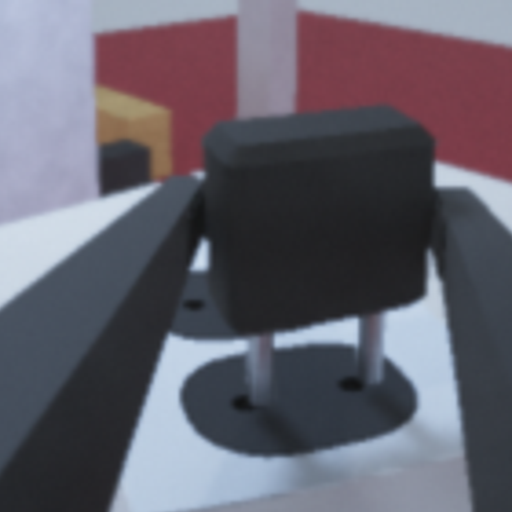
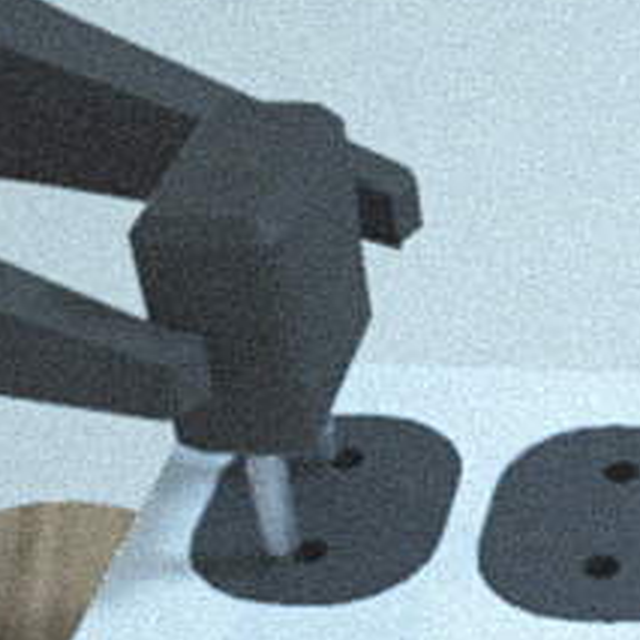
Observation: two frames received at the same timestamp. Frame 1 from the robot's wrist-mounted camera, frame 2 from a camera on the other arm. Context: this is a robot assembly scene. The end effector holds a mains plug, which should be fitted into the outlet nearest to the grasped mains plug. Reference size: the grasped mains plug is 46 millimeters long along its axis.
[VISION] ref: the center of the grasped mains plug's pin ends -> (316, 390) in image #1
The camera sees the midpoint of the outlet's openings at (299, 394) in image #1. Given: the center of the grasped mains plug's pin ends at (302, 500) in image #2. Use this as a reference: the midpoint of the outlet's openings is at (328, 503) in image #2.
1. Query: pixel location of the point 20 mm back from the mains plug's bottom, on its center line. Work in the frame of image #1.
(317, 284)
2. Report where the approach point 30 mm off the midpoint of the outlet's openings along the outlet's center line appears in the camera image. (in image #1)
(304, 232)
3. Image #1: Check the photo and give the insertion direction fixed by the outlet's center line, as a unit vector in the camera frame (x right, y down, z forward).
[-0.02, 0.98, 0.22]
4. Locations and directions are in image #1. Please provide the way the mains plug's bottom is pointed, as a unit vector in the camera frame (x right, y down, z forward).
[0.00, 0.97, 0.23]
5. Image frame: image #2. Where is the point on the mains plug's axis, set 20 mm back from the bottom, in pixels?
(276, 363)
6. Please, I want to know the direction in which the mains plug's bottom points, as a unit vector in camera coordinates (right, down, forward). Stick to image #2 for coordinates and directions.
[0.03, 0.76, 0.65]
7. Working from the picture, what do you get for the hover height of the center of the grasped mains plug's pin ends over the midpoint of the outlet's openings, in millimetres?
2.0 mm
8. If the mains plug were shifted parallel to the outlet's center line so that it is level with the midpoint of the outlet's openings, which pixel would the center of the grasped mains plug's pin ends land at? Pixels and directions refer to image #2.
(304, 512)
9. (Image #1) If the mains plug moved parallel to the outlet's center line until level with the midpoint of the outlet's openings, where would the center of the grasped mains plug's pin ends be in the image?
(316, 400)
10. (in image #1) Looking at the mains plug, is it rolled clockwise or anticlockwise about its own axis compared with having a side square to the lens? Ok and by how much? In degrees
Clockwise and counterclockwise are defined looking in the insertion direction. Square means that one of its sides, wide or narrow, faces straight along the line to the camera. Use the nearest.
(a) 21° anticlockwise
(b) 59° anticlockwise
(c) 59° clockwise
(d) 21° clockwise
a
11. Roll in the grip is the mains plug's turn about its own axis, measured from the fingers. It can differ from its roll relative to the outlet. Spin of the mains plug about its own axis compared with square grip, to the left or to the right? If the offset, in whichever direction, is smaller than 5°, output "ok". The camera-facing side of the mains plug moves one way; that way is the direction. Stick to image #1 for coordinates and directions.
Right
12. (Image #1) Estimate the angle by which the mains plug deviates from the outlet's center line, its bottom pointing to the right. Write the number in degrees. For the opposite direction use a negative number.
1
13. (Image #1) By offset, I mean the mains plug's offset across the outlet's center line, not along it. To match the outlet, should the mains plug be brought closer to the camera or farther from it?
Farther
